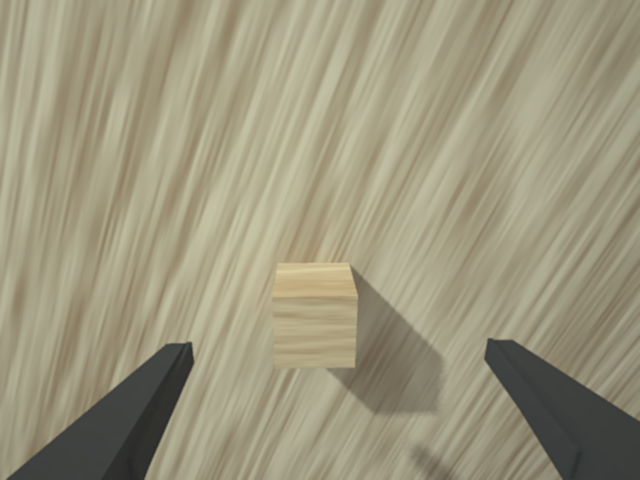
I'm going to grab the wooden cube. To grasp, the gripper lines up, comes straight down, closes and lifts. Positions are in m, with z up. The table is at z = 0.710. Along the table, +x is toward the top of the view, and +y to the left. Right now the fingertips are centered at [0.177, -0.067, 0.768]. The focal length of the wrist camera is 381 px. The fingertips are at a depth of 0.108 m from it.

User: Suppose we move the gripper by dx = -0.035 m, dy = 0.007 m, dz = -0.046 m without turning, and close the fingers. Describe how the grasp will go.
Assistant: The fingers miss it, and close on air.

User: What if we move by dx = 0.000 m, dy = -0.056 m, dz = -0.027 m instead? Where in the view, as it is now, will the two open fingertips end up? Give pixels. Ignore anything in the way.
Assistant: [375, 301] and [605, 300]

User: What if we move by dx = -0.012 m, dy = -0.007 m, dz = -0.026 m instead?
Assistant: [238, 334] and [468, 332]

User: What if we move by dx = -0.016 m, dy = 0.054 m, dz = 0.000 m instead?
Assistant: [9, 403] and [297, 398]

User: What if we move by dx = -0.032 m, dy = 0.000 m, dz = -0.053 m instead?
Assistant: [235, 339] and [421, 337]

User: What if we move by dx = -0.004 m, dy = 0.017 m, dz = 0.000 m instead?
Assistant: [134, 363] and [425, 360]

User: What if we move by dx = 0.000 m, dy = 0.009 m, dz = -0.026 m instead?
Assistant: [188, 305] and [427, 304]

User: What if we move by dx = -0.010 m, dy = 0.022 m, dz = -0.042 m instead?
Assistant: [170, 309] and [381, 308]
